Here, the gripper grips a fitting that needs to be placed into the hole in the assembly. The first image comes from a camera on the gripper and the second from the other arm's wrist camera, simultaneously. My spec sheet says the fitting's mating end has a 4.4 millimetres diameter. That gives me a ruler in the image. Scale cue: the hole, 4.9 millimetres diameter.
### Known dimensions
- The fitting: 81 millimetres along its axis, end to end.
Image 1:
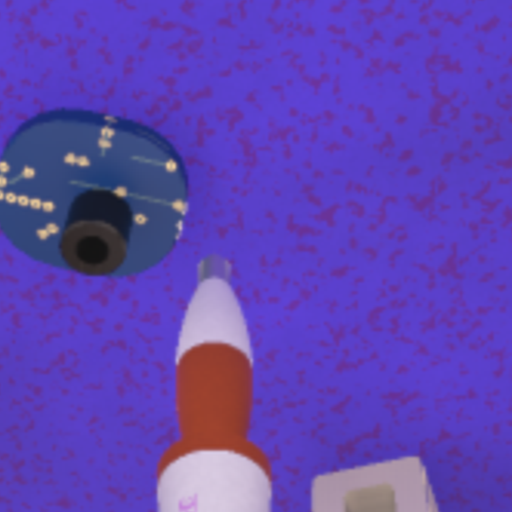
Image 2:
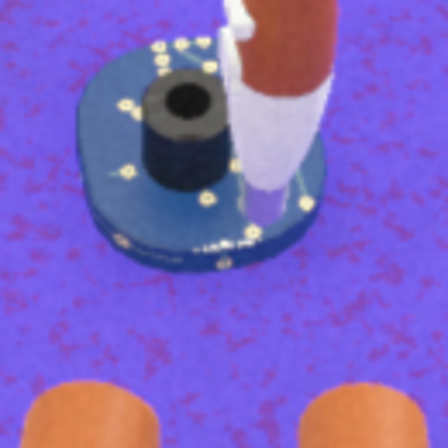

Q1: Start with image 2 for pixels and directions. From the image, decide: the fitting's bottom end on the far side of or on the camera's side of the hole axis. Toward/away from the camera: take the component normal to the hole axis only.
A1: camera's side

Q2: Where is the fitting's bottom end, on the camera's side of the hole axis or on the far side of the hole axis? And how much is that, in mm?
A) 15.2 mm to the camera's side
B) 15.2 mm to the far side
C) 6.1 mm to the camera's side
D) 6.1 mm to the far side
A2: A

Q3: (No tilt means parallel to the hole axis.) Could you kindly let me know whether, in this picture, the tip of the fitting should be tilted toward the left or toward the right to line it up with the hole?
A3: The tip should be tilted toward the right.

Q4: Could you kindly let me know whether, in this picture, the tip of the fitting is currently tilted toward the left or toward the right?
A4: The tip is tilted toward the left.

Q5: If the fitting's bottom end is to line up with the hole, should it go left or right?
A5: left

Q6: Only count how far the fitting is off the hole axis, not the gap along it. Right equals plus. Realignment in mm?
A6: -7.6 mm

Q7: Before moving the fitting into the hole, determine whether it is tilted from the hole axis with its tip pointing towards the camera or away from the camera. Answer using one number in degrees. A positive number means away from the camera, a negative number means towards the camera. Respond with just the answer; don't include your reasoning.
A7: 2
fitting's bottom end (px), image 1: (214, 259)
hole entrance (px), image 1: (92, 250)
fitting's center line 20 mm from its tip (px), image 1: (214, 348)
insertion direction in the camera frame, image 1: [0.07, -0.51, 0.86]
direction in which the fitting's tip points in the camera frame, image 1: [0.03, -0.50, 0.87]
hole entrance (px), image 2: (188, 101)
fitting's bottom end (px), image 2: (260, 218)
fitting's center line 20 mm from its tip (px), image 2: (277, 90)
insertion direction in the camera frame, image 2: [-0.06, 0.66, 0.75]
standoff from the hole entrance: 1.5 mm
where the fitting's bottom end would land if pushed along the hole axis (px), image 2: (260, 228)
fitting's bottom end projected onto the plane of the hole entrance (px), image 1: (214, 253)
